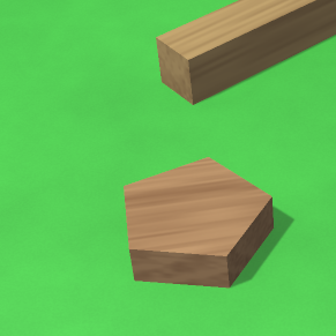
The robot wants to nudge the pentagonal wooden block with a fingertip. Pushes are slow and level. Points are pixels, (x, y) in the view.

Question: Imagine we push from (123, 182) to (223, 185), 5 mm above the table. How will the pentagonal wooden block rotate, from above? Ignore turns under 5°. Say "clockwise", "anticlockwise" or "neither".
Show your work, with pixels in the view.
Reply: In the view, it goes mostly right.
The center of mass is at (194, 223). Projected to the push's height, it's at (194, 228).
The push's line passes above the center of mass.
Pushing right, above the center of mass, turns it clockwise.
Answer: clockwise
